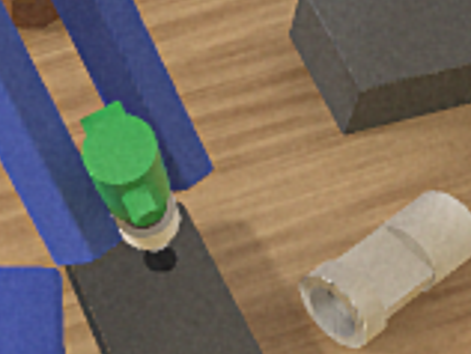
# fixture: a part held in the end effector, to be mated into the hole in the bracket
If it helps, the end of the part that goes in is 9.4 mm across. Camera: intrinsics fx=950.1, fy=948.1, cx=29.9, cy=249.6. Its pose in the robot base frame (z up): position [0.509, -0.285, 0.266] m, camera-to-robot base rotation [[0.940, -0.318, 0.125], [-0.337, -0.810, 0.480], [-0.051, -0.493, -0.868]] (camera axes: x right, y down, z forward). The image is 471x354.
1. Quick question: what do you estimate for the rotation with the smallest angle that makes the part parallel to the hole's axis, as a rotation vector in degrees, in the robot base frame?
[-7, 15, 0]
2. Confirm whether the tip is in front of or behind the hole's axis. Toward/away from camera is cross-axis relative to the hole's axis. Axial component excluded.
in front
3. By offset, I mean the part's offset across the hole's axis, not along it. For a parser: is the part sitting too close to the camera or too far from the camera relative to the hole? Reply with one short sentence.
It is too close to the camera.
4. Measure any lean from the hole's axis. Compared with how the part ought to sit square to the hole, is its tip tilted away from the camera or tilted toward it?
Away from the camera
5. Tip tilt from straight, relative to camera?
14° away from the camera.
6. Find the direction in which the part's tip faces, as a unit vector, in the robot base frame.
[0.26, 0.13, -0.96]
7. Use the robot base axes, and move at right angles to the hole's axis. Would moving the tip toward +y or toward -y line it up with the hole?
+y
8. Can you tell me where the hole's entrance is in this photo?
(160, 258)
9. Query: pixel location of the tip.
(155, 235)
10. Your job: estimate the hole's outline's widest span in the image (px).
34 px
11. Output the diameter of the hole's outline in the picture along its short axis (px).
29 px
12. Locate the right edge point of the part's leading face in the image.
(170, 236)
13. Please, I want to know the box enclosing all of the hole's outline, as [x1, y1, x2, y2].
[143, 243, 177, 272]
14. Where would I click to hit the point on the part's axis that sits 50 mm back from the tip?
(127, 170)
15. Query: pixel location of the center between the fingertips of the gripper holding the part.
(137, 217)
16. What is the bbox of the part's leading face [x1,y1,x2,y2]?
[139, 220, 171, 250]
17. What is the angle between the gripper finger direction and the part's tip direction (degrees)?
56 degrees
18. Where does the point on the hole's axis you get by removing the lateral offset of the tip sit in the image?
(164, 224)
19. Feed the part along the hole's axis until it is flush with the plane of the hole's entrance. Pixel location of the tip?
(151, 268)
